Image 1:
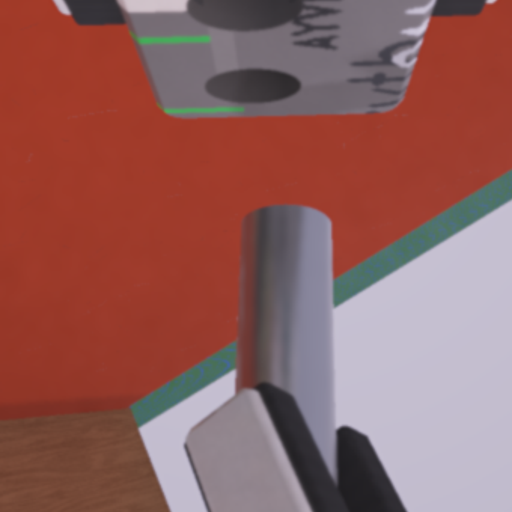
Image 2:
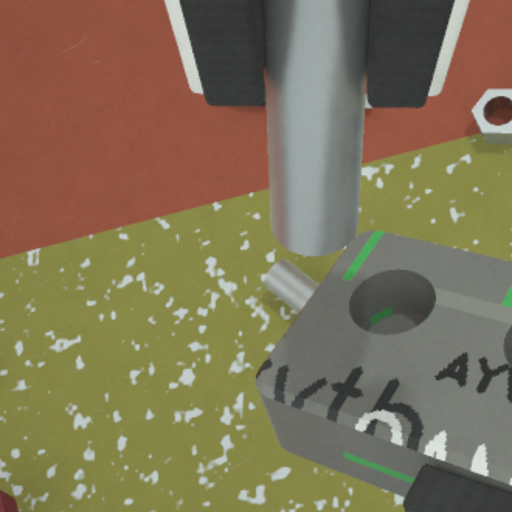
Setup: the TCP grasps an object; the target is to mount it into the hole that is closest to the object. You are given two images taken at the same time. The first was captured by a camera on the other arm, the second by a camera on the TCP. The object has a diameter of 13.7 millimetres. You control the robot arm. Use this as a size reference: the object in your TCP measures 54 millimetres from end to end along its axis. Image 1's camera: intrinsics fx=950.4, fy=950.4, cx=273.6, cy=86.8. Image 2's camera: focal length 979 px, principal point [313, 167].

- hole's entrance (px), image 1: [253, 86]
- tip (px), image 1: [286, 225]
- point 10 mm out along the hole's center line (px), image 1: [254, 149]
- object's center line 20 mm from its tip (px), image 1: [285, 354]
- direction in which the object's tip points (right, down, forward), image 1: [0.01, -0.82, 0.57]
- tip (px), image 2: [314, 222]
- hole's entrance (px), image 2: [392, 301]
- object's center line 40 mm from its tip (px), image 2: [316, 9]
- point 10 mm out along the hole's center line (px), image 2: [381, 258]
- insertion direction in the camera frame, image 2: [0.22, 0.77, 0.61]
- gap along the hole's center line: 19.8 mm
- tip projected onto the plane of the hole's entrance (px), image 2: [339, 308]
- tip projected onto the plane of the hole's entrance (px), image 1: [282, 103]

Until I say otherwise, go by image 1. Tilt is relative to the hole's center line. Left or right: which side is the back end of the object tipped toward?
Left

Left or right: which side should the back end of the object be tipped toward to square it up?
Right

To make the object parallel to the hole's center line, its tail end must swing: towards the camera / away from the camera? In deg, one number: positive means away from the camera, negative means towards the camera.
+14

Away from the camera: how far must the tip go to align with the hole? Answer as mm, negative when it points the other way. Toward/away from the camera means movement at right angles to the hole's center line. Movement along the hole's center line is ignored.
-7.7

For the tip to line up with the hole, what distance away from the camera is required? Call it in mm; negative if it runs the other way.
-7.7

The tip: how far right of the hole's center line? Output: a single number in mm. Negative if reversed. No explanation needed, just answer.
+4.6

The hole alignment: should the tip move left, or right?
left

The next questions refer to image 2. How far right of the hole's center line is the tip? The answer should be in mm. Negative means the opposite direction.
-8.8

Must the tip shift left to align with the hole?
no
